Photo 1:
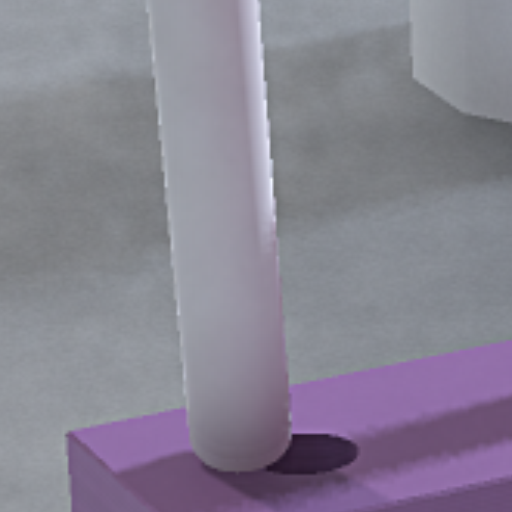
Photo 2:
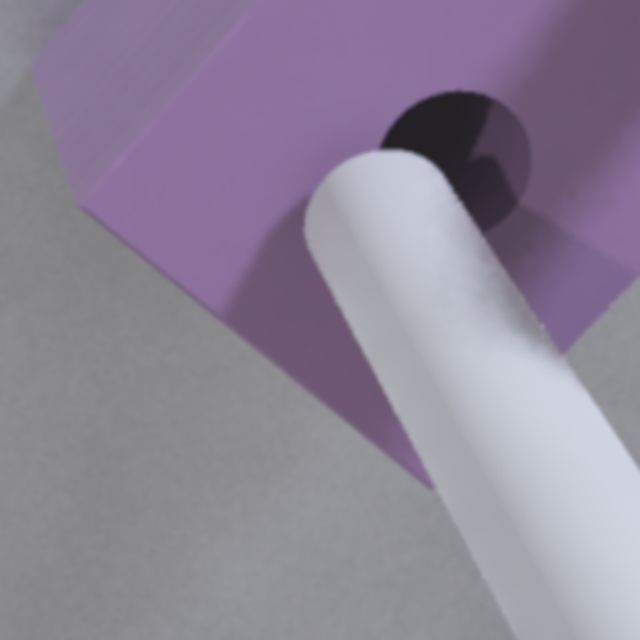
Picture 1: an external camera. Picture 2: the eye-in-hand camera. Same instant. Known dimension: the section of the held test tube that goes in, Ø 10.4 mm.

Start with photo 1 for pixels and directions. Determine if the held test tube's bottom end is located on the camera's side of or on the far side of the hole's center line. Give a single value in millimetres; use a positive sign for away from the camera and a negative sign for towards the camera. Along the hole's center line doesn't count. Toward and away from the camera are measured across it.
0.3

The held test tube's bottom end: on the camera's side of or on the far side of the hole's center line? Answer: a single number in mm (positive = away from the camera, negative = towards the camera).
0.3

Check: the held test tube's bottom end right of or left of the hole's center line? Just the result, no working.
Left

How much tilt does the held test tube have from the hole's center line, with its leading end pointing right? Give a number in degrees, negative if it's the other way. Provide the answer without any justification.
1

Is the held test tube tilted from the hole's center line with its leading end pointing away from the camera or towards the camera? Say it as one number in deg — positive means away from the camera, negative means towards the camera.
14

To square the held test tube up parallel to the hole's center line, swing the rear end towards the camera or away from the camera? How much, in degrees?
14 degrees away

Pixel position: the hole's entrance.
[304, 453]

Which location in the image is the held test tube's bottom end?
[241, 444]

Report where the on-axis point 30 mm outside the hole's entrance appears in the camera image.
[290, 168]

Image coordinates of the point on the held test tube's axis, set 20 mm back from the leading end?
[227, 278]

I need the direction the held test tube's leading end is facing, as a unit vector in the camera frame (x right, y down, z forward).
[0.07, 0.75, 0.66]

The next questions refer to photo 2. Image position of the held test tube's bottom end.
[373, 210]

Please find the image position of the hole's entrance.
[453, 166]

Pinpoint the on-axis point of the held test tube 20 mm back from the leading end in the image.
[467, 365]

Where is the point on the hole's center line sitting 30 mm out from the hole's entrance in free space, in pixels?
[583, 302]

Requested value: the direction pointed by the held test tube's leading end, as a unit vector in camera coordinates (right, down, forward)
[-0.10, -0.52, 0.85]

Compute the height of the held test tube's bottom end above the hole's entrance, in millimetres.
1.3

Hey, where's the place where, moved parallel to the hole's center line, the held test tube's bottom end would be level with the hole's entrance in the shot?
[369, 204]

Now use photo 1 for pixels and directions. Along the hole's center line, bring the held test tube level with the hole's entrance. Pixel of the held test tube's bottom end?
[242, 456]
